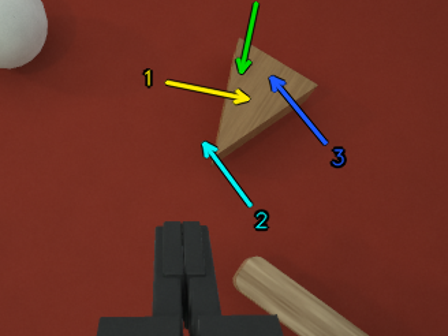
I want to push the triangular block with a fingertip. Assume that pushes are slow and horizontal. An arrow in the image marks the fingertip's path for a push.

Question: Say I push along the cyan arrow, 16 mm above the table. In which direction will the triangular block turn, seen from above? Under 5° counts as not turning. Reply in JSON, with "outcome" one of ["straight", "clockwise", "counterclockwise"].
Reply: {"outcome": "clockwise"}
